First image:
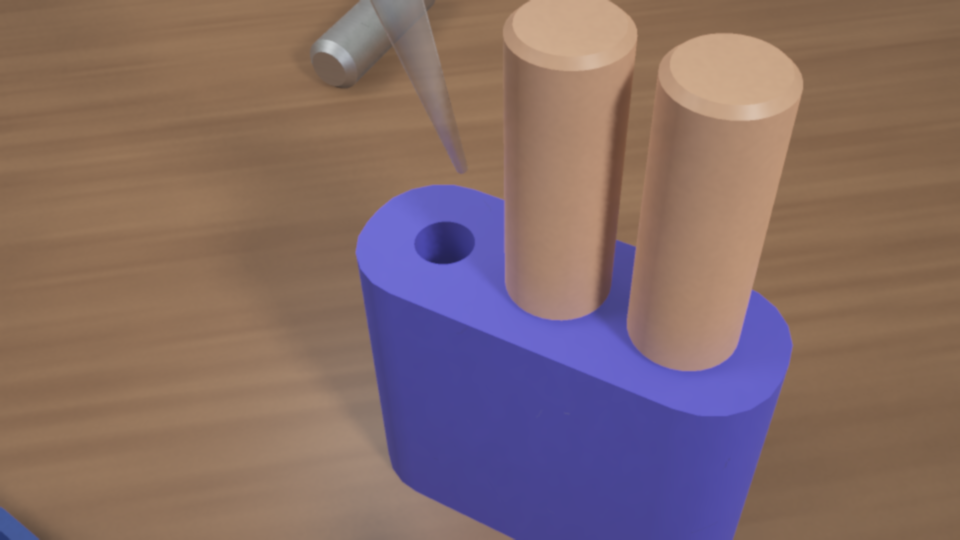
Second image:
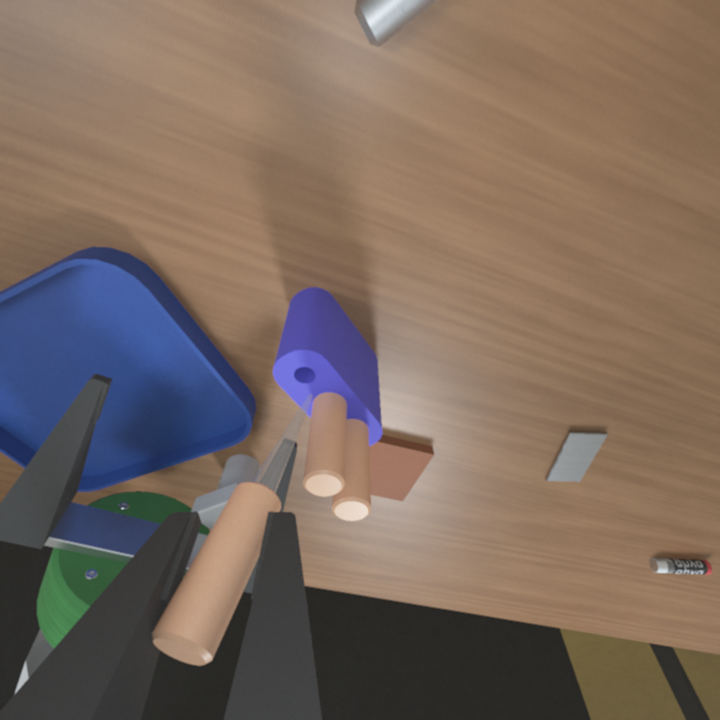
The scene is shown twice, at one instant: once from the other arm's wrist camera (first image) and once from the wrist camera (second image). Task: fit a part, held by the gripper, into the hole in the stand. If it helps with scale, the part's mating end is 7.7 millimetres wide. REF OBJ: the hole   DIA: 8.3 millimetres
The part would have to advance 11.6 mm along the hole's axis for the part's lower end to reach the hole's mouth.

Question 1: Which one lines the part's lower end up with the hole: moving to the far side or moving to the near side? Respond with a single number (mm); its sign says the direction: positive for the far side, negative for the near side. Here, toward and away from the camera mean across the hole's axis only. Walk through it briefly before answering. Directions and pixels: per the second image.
The second image: tip at [310, 395], hole at [304, 375]
The first image: tip at [462, 169], hole at [444, 242]
Let g be the gap along the axis, d the offset away from the second image's camera, and s the offset to the right in the second image
s ≈ 3.2 mm
In the second image it looks 6.8 mm out along the axis: 0.64 g + 0.77 d - 0.01 s = 6.8
In the first image it looks 9.3 mm out along the axis: 0.71 g - 0.68 d + 0.18 s = 9.3
Solving: g = 11.6 mm, d = -0.7 mm
Answer: 0.7
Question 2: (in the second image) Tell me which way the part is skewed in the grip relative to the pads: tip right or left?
right
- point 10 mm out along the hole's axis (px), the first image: [440, 187]
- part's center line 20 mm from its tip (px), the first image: [417, 52]
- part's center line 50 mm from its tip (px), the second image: [249, 515]
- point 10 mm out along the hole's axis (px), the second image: [302, 392]
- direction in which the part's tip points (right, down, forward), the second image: [0.24, -0.59, 0.77]
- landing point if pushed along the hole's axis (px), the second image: [313, 375]
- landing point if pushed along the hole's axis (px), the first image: [465, 233]
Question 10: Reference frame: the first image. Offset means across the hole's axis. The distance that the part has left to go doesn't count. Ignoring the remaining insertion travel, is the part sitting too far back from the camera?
Yes.
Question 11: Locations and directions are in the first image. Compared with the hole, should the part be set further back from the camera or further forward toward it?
Further forward
